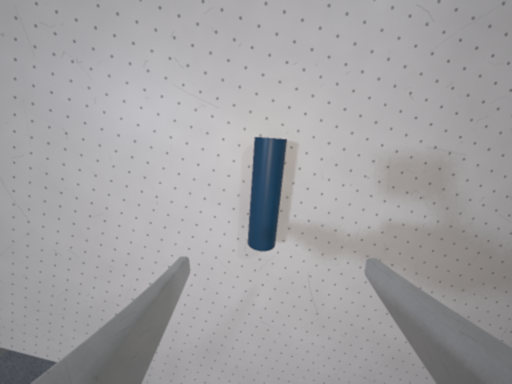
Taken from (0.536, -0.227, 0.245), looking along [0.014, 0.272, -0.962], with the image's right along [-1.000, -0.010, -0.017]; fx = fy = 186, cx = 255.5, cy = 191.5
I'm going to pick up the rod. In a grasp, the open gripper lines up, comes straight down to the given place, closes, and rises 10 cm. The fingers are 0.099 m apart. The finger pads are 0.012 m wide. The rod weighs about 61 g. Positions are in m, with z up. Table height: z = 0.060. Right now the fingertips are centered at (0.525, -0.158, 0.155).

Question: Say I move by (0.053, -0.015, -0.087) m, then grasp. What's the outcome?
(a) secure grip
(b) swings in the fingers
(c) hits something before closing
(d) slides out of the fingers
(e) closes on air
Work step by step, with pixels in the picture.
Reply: Open fingertips: (166, 194) and (265, 194)
Their height above the table: 0.008 m
Way in: a finger hits the rod at (266, 196).
Answer: c

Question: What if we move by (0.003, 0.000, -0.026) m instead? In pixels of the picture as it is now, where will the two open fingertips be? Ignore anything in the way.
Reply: (199, 240) and (340, 241)

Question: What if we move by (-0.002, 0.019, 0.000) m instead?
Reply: (195, 291) and (362, 293)
